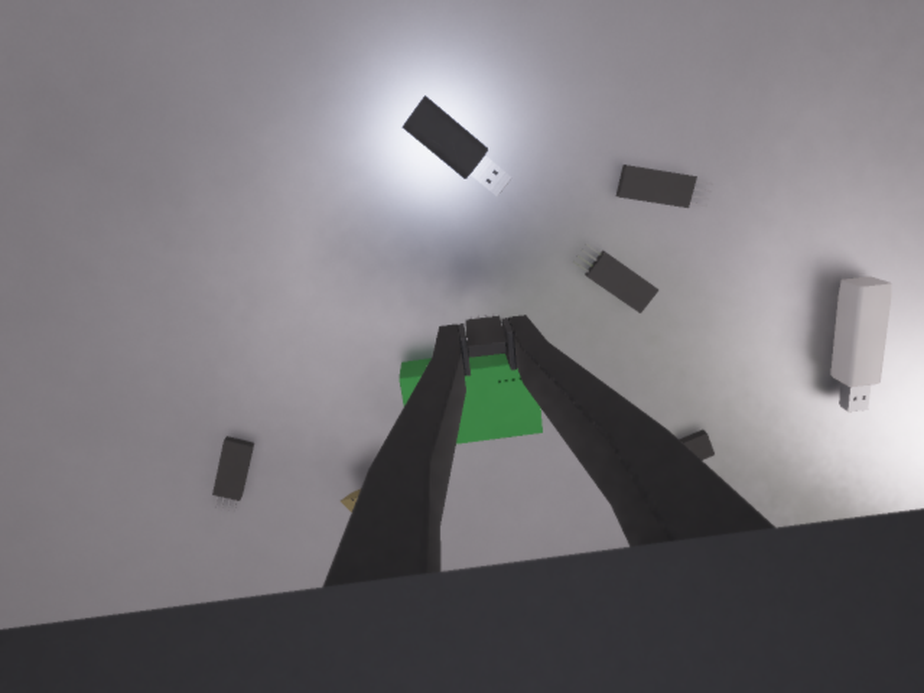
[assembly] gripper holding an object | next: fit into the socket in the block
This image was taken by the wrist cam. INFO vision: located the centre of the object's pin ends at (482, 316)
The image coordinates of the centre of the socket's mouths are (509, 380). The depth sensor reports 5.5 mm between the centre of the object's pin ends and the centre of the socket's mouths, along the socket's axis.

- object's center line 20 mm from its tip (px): (485, 335)
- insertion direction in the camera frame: [-0.04, -0.31, 0.95]
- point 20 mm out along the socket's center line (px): (517, 404)
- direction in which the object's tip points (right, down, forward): [-0.01, -0.31, 0.95]
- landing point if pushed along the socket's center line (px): (480, 311)
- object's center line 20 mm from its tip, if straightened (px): (487, 334)
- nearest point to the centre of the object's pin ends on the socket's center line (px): (511, 386)
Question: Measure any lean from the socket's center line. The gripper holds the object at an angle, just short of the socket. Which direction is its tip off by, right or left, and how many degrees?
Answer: Right, 1.9 degrees
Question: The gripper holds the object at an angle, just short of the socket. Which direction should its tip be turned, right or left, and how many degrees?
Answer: Left, 1.9 degrees
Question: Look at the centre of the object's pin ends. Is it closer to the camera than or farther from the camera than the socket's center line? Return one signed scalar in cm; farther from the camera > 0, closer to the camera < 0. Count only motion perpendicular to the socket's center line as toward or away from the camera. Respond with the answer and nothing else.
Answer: -2.81
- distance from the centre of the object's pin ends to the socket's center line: 2.82 cm
